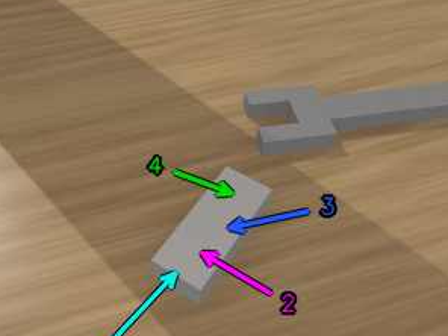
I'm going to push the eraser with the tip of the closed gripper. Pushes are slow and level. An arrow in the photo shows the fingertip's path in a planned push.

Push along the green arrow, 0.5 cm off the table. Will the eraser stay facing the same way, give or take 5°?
No

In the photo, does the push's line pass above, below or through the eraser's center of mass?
Above it

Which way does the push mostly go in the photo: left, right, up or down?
right

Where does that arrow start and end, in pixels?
From (175, 172) to (231, 193)
